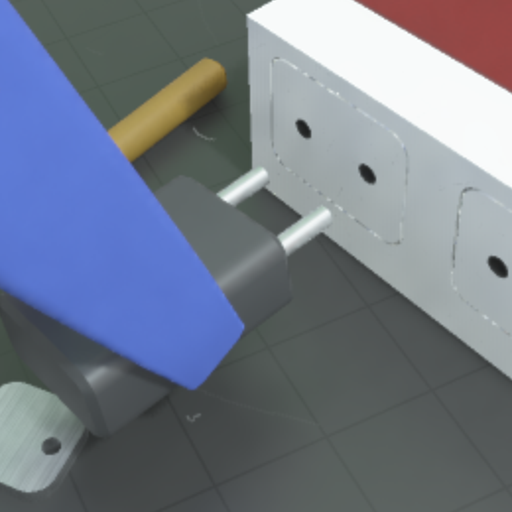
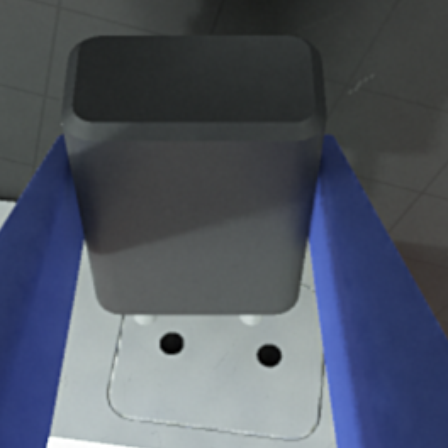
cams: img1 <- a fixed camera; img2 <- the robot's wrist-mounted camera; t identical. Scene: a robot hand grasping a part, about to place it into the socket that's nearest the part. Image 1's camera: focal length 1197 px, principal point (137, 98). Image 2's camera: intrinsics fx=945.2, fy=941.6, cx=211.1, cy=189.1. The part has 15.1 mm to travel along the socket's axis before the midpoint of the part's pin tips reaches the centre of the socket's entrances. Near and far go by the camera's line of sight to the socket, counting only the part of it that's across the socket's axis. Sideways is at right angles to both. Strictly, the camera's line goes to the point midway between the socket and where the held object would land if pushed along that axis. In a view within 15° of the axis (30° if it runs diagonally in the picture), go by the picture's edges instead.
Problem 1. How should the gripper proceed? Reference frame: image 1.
Swing the part's back end 2.6 deg nearer to the camera, pivoting on its tip. Twist it 7.8 deg clockwise, as seen from its back end. Move the part 2.8 mm toward the top of the picture and 2.7 mm further from the camera. Then push it straight in.
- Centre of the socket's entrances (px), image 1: (334, 151)
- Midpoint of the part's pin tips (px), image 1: (295, 193)
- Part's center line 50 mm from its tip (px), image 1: (100, 330)
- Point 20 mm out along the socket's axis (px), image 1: (264, 196)
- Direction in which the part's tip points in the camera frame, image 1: [0.79, -0.49, 0.38]
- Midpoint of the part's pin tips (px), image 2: (198, 315)
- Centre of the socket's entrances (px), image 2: (220, 349)
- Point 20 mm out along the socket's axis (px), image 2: (220, 303)
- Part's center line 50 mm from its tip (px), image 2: (195, 140)
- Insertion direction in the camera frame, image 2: [0.01, 0.55, 0.84]
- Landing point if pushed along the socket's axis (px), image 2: (200, 349)
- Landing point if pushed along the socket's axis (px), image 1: (347, 158)
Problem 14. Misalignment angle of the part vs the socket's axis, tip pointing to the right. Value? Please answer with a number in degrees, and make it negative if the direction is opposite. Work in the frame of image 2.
-0.7
